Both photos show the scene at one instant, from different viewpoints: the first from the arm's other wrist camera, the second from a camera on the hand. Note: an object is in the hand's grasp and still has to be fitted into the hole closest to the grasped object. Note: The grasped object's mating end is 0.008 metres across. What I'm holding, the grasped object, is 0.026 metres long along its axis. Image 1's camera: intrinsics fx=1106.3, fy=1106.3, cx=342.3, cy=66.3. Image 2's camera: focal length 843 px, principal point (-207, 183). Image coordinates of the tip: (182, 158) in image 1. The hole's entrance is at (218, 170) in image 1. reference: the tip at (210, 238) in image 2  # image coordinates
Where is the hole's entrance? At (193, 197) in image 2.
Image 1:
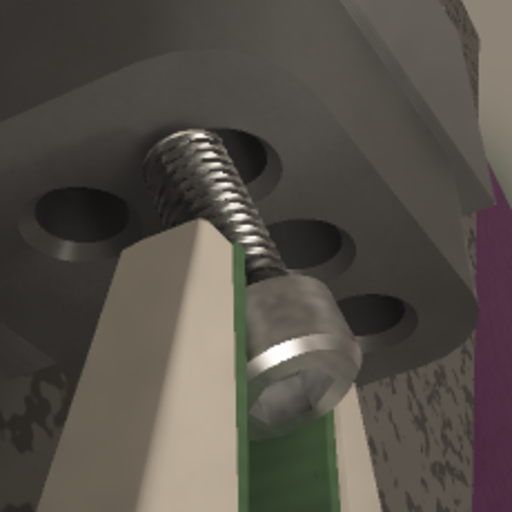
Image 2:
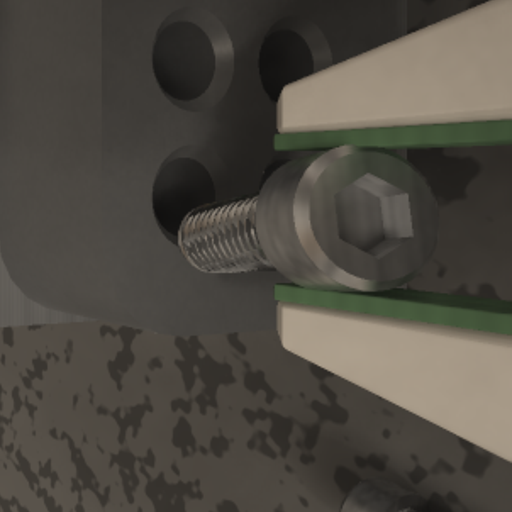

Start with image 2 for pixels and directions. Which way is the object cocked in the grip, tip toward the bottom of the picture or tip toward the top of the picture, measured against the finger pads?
down

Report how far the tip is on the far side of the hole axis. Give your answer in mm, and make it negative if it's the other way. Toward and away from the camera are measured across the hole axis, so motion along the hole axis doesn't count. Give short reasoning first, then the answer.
Image 2: tip at (210, 238), hole at (193, 197)
Image 1: tip at (182, 158), hole at (218, 170)
Let g be the gap along the axis, d the offset away from image 2's camera, and s the offset downward in image 2
s ≈ 4.6 mm
In image 2 it looks 1.8 mm out along the axis: 0.71 g + 0.71 d - 0.02 s = 1.8
In image 1 it looks -3.3 mm across the axis (right is positive): -0.88 d - 0.48 s = -3.3
Solving: g = 1.4 mm, d = 1.2 mm
Answer: 1.2

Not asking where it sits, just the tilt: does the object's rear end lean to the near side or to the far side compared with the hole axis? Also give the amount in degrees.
near side, 19°

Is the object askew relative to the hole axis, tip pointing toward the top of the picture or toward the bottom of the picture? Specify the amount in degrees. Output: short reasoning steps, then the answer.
Tip at (210, 238)
20 mm back along its center line: (323, 222)
If it were straight, that would be at (385, 252)
The difference has a component of 26.8 px toward the top of the picture
At about 11.01 px/mm, that's 26.8 / 11.01 = 2.4 mm
Its rear end leans asin(2.4 / 20) = 7° that way, so its tip points toward the bottom of the picture
Answer: down, 7°

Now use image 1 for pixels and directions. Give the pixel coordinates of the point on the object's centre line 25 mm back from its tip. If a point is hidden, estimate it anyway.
(285, 380)

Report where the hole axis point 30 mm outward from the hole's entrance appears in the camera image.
(216, 474)

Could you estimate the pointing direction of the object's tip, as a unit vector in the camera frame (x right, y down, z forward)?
[-0.41, -0.63, 0.66]

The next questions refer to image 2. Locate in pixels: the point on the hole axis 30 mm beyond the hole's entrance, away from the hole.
(482, 203)

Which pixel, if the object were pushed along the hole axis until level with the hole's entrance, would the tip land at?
(200, 238)

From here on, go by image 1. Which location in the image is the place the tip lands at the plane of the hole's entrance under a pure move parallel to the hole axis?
(183, 146)

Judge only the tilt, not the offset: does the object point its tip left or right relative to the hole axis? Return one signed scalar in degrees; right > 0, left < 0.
-20

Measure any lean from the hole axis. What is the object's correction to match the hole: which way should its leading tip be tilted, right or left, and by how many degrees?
Right, 20 degrees
